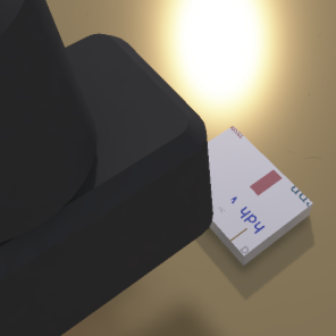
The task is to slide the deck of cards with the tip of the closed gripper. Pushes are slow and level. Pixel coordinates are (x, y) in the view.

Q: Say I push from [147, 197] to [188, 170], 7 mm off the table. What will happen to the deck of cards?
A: It slides, and turns clockwise by about 20° (seen from above).
